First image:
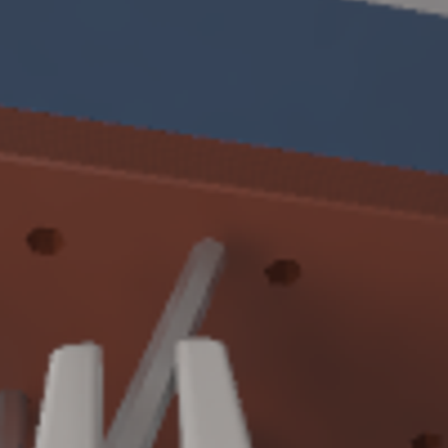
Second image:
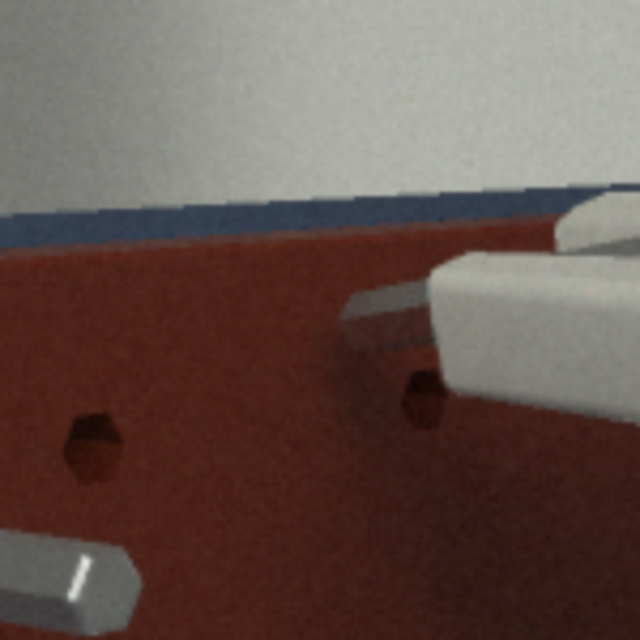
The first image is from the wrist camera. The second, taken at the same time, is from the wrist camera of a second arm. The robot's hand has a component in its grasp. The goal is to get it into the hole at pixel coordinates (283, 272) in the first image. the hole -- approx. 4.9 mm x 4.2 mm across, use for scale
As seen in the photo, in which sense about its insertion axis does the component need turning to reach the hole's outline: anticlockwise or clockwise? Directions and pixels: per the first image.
anticlockwise
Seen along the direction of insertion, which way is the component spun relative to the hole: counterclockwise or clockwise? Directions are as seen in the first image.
It's spun clockwise.
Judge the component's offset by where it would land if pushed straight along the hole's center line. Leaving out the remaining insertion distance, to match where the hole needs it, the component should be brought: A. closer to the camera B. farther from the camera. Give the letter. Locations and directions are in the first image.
B
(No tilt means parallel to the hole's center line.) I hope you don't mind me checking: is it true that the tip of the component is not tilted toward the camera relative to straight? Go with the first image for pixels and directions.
Yes
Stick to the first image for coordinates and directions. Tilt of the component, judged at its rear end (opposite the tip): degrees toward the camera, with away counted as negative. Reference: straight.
15°
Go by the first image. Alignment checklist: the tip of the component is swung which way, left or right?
right
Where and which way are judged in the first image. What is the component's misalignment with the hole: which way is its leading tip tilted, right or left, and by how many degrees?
Right, 14 degrees
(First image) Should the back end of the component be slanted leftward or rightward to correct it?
It should be slanted rightward.
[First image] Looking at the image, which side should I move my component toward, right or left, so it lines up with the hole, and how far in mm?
Right, 8 mm
